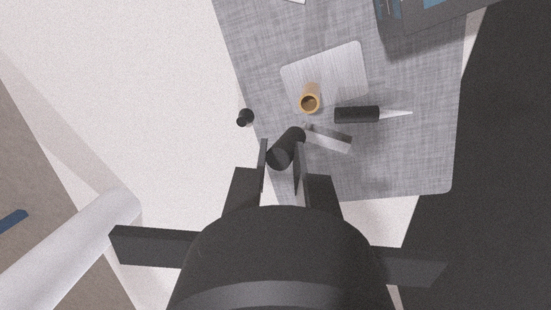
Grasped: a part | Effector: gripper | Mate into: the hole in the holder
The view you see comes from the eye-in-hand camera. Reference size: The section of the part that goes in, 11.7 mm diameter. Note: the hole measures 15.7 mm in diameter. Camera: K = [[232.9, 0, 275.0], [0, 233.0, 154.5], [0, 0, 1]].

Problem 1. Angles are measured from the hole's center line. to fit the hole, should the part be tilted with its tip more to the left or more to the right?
left
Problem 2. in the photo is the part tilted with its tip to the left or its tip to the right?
right
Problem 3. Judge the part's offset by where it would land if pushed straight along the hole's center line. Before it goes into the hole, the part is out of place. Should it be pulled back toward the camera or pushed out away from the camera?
Pulled back
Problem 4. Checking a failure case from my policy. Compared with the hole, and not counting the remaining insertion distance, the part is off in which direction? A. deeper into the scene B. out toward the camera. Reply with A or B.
A
